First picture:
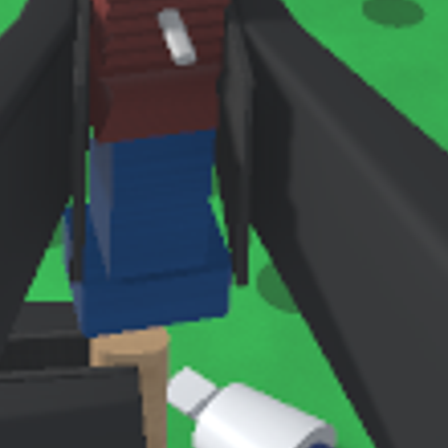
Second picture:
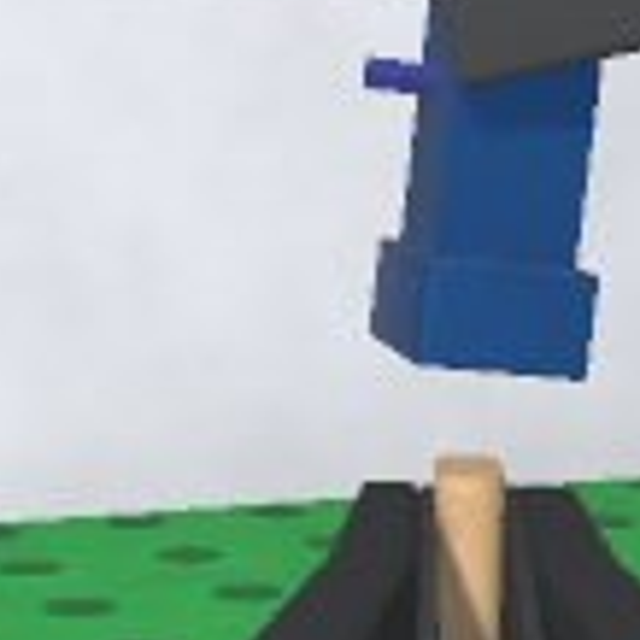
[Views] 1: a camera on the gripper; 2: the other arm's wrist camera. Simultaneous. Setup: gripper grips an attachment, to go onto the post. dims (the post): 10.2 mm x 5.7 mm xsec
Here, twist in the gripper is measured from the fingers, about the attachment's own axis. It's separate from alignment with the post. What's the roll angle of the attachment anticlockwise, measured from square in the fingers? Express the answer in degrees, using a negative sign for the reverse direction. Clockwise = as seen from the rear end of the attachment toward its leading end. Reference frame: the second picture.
12.6
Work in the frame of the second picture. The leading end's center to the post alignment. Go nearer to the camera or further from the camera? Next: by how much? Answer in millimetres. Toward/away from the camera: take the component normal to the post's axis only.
1.8 mm nearer
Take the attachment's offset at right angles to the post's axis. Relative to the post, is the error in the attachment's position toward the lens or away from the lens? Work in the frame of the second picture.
Away from the lens
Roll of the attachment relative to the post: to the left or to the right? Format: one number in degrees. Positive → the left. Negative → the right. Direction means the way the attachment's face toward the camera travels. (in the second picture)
-12.6
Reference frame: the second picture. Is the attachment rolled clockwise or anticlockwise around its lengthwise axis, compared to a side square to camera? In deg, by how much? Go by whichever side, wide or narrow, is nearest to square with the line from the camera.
15.2 deg anticlockwise
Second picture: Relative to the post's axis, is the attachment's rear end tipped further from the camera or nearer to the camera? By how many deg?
1.6 deg further
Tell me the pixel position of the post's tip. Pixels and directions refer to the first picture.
[130, 337]
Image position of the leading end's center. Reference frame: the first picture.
[144, 285]
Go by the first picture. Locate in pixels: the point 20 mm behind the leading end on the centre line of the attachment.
[149, 168]
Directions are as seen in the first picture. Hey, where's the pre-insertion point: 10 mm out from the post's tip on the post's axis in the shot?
[130, 277]
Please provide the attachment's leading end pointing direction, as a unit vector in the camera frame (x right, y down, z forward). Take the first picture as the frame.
[-0.03, 0.86, 0.50]
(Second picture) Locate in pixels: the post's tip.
[469, 466]
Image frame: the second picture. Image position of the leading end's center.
[473, 357]
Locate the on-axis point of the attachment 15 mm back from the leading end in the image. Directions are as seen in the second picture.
[495, 179]
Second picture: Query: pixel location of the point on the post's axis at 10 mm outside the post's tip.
[472, 347]
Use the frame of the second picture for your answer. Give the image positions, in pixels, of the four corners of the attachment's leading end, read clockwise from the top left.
[365, 334], [525, 349], [589, 382], [413, 366]
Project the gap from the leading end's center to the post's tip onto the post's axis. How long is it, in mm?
8.9 mm
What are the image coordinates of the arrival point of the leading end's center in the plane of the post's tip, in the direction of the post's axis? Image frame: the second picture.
[470, 461]
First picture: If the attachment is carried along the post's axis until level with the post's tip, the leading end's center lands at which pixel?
[144, 338]
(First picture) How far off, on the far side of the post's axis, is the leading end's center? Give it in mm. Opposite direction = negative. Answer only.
-0.1
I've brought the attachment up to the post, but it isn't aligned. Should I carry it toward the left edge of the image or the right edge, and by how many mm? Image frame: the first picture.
The left edge, 1.8 mm
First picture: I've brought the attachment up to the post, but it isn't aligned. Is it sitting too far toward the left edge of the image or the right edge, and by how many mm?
The right edge, 1.8 mm
